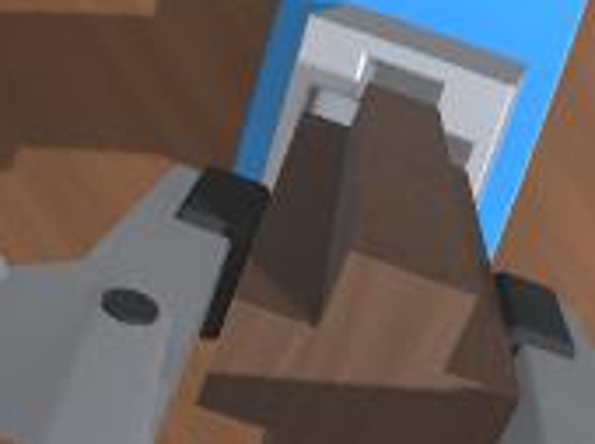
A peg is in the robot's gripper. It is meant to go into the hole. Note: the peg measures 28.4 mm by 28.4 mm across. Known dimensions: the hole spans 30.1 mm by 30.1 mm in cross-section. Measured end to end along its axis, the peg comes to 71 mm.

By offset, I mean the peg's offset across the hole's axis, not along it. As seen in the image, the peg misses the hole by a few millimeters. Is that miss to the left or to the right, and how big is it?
To the right, 2.4 mm
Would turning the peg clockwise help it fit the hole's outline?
No.
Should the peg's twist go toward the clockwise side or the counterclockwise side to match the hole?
counterclockwise
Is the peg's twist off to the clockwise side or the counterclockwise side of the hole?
clockwise
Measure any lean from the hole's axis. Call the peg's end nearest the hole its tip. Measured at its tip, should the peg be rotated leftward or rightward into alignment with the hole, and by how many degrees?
Rightward, 13.3°
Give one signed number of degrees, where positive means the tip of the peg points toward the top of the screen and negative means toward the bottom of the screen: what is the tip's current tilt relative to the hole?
3.2
